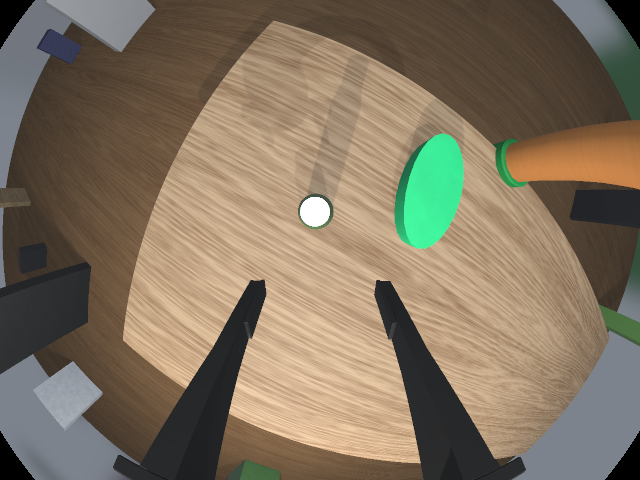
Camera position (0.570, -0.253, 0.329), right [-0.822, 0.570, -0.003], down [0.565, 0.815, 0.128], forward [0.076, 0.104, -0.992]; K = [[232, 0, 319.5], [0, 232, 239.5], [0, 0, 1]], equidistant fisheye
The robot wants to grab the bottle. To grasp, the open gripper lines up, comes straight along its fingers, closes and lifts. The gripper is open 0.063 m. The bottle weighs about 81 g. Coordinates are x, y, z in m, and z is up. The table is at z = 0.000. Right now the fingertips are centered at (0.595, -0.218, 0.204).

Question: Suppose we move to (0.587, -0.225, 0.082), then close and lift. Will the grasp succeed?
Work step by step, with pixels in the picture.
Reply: Open fingertips: (293, 240) and (352, 240)
Their height above the table: 0.082 m
Way in: clear.
Between the pads: nothing. They close 0.010 m to the side of it.
Answer: No

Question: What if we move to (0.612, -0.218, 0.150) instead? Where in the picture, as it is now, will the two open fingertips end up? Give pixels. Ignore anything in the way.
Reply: (265, 276) and (342, 277)
